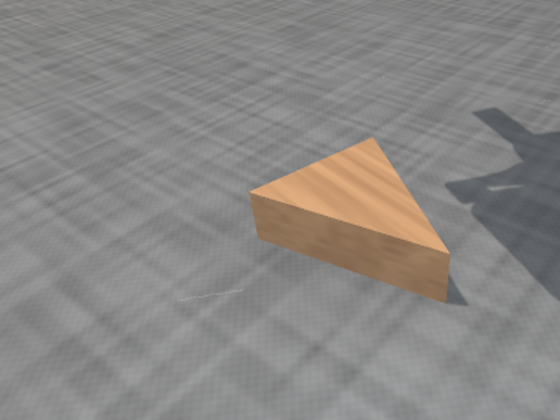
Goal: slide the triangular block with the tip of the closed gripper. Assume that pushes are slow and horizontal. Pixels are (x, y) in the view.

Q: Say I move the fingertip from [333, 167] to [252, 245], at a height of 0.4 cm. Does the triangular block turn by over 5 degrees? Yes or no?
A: Yes
